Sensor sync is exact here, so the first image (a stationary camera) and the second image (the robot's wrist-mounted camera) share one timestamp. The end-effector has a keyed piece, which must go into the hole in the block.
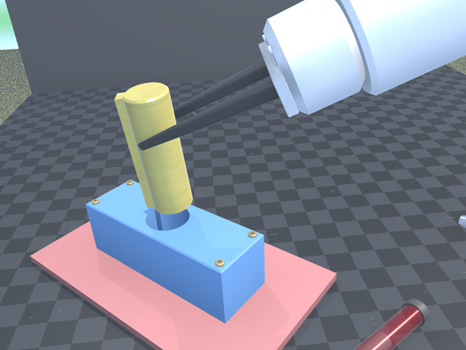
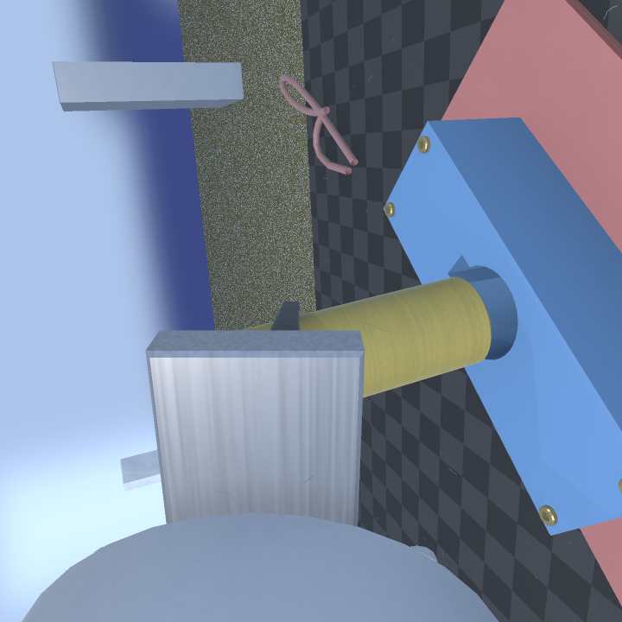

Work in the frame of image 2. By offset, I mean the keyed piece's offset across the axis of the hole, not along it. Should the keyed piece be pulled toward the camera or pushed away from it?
pushed
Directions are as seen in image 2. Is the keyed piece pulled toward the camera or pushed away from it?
pulled
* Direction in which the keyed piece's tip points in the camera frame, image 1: [0.12, 0.81, 0.57]
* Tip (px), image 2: (466, 319)
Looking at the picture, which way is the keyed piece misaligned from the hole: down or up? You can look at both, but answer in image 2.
Down
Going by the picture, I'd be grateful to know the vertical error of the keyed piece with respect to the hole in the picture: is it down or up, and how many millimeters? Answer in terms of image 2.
Down, 0.9 mm
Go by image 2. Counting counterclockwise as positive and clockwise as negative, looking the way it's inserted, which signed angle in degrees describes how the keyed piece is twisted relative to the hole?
39.2°
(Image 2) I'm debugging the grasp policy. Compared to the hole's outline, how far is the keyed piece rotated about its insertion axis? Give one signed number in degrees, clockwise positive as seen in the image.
-39.2°
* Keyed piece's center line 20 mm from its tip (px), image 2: (408, 335)
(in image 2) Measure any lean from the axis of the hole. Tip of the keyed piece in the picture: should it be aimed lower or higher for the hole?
lower
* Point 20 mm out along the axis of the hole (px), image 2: (430, 323)
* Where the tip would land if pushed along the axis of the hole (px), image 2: (493, 313)
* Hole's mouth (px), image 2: (482, 312)
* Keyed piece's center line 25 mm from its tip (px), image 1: (166, 173)
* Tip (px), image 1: (173, 202)
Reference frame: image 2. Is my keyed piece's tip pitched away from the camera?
No.
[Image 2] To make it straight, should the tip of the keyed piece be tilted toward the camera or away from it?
The tip should be tilted 6.3° away from the camera.
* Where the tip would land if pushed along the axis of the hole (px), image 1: (175, 215)
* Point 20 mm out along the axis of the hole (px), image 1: (164, 193)
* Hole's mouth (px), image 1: (167, 217)
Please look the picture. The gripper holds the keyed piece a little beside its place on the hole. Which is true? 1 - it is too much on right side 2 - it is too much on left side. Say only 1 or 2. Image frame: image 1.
1
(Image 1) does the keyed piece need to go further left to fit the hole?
yes
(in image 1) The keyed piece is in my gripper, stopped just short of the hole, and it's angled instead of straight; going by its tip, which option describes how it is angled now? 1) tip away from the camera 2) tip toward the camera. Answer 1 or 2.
1
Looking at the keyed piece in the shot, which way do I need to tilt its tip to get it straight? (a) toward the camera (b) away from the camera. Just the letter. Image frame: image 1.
a
